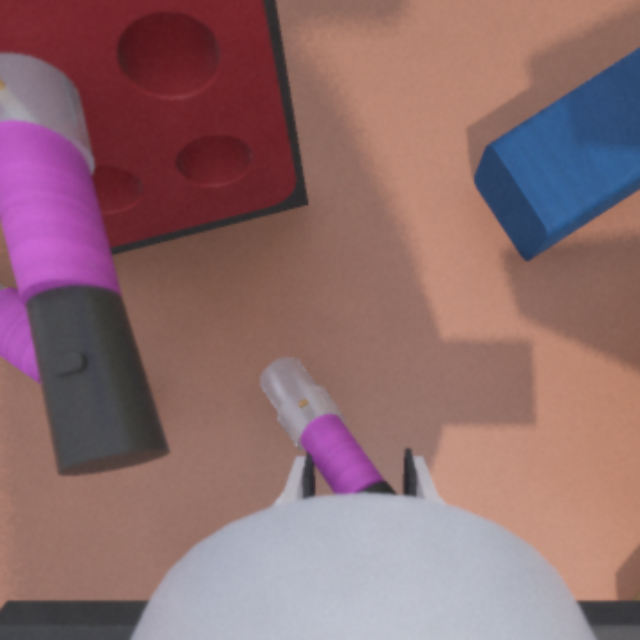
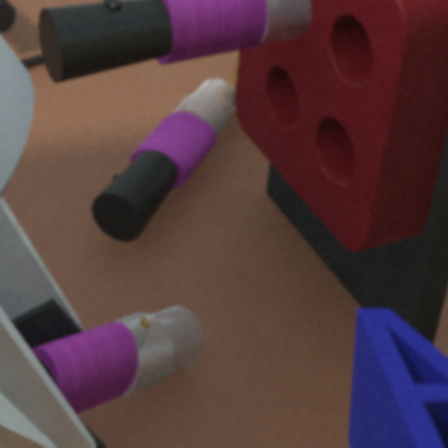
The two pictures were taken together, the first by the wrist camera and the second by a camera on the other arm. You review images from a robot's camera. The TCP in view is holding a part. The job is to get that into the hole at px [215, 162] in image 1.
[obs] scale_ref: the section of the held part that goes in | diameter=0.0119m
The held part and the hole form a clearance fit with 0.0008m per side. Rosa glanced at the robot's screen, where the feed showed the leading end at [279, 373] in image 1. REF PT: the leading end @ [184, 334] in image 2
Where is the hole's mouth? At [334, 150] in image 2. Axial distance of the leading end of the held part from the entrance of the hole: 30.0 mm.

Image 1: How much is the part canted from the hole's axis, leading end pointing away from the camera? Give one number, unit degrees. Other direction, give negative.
22

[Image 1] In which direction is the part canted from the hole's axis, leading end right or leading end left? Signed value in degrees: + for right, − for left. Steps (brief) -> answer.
Leading end at [279, 373]
30 mm back along its center line: [340, 460]
If it were straight, that would be at [308, 484]
The difference has a component of 35.6 px right
At about 4.0 px/mm, that's 35.6 / 4.0 = 8.9 mm
Its tail end leans asin(8.9 / 30) = 17° that way, so its leading end points left
=> -17

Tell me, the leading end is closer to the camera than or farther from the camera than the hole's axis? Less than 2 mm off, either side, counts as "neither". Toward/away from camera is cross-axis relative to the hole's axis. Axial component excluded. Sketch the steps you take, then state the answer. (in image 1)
Image 1: leading end at [279, 373], hole at [215, 162]
Image 2: leading end at [184, 334], hole at [334, 150]
Let g be the gap along the axis, d the offset away from image 1's camera, and s the offset to the right in image 1
s ≈ 2.1 mm
In image 1 it looks 47.8 mm out along the axis: 0.83 g + 0.55 d - 0.01 s = 47.8
In image 2 it looks 29.9 mm across the axis (down is positive): 0.69 d + 0.72 s = 29.9
Solving: g = 30.4 mm, d = 41.1 mm
=> farther
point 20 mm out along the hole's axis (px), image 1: [242, 268]
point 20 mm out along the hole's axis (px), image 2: [245, 172]
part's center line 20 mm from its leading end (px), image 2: [118, 358]
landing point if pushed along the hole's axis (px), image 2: [306, 297]
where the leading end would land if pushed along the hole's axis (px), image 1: [250, 262]

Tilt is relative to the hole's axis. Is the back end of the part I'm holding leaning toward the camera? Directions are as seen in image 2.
Yes.

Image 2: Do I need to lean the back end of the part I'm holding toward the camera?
No.
